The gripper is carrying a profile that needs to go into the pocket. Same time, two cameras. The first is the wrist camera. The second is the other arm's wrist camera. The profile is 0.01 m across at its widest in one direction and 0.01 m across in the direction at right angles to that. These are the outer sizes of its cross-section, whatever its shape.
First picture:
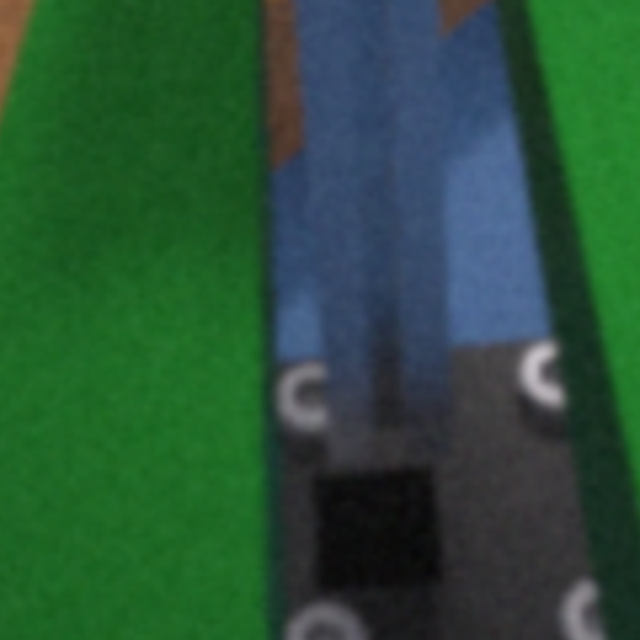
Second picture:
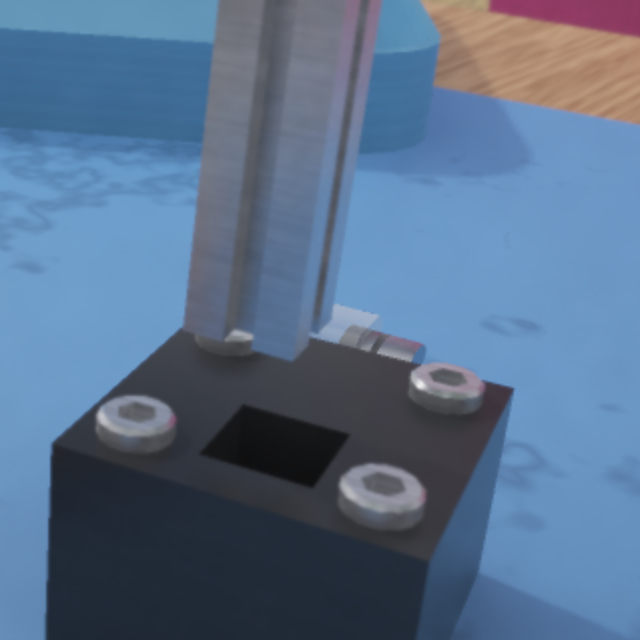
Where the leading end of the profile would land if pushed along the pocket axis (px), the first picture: [394, 488]
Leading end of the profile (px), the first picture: [387, 403]
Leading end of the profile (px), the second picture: [258, 324]
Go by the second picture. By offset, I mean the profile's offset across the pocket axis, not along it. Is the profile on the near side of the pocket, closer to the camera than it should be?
No
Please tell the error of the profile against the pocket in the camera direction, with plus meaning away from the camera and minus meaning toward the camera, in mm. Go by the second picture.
+2.7 mm
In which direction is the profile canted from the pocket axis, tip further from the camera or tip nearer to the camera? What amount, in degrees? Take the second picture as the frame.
1 deg nearer
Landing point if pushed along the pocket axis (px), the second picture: [248, 425]
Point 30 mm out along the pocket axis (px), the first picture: [353, 261]
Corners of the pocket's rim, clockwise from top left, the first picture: [311, 475], [433, 464], [446, 580], [317, 592]
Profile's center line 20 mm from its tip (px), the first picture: [377, 228]
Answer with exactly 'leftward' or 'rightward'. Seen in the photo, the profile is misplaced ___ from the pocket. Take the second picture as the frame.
leftward
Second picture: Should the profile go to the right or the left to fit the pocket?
It should go to the right.
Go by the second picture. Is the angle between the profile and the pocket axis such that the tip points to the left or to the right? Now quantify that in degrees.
2 deg left
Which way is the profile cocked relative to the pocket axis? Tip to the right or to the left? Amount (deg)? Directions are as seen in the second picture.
2 deg left
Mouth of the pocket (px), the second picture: [276, 444]
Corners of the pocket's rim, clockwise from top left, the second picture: [243, 404], [351, 434], [313, 488], [198, 454]
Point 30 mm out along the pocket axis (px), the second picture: [313, 115]
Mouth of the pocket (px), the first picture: [376, 526]
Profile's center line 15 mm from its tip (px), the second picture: [280, 160]
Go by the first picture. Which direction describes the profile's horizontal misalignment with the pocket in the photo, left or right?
Right
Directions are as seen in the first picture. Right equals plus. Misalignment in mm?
1.7 mm
